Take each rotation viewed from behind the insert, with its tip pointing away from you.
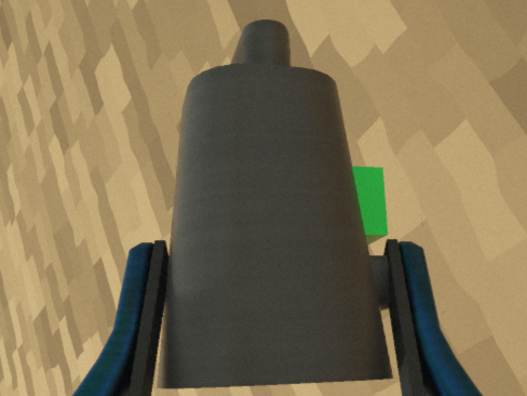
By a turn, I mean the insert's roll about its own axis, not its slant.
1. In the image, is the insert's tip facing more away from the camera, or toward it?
away
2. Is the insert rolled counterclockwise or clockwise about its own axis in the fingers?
clockwise
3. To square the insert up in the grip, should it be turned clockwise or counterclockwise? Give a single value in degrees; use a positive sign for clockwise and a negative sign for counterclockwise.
-14.6
